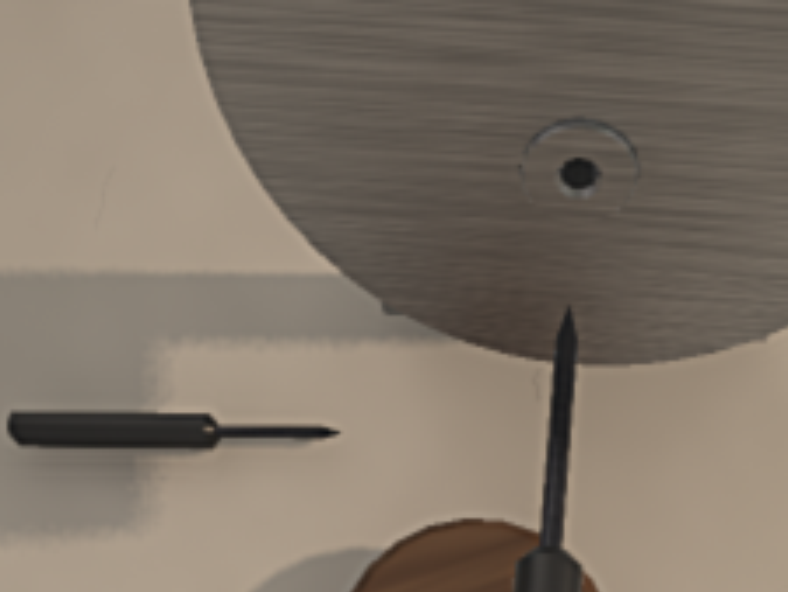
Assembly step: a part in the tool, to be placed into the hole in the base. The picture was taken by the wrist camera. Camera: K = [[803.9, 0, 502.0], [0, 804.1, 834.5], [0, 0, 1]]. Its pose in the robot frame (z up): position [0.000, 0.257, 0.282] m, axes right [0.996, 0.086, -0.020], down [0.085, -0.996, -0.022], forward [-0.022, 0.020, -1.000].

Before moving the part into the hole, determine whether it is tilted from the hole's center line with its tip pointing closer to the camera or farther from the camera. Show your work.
If it were straight, the part would be seen about 55° from end-on
It's seen about 53° from end-on
Its rear end leans 55 - 53 = 2° closer to the camera, so its tip points farther from the camera
Answer: farther
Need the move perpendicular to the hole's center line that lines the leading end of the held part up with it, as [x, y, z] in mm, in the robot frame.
[-0.2, 0.0, -5.3]
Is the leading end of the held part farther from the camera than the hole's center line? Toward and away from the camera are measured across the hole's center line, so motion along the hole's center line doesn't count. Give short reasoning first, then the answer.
Tip at (569, 308), hole at (578, 179)
Gap along the axis ≈ 23.9 mm
Pushed straight in, it lands at (582, 148)
Its miss has a component of 30.5 px closer to the camera
Scale that way ≈ 5.71 px/mm
Offset = 30.5 / 5.71 = 5.3 mm
Answer: no
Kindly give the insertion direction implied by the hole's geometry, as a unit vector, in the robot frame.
[0.00, 1.00, 0.00]
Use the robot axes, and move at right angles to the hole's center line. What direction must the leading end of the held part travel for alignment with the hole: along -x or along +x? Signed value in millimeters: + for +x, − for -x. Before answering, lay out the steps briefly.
Move right ≈ -0.2 mm, along [1.00, 0.00, 0.00]
Move farther from the camera ≈ 5.3 mm, along [0.00, 0.00, -1.00]
x: -0.2 × 1.0 + 5.3 × 0.0 = -0.2 mm
Answer: -0.2
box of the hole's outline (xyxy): [560, 162, 597, 194]
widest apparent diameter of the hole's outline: 38 px
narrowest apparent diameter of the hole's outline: 32 px
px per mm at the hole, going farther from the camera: 5.5
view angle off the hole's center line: 49°
